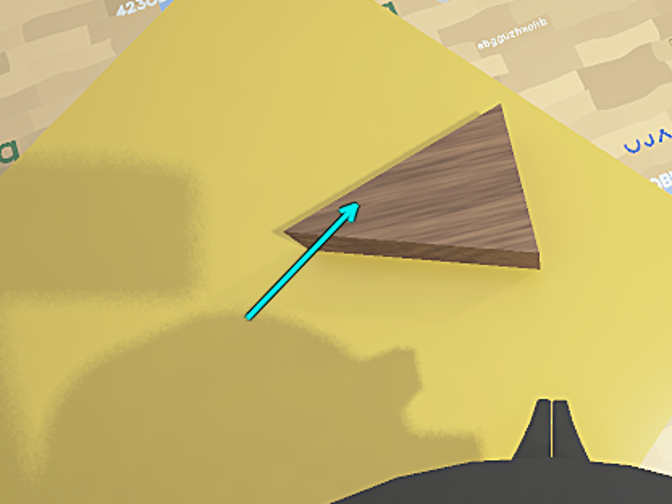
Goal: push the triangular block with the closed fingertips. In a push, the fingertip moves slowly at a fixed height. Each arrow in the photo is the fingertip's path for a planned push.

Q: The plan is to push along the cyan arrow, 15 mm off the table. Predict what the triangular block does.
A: It slides, and turns clockwise by about 20° (seen from above).
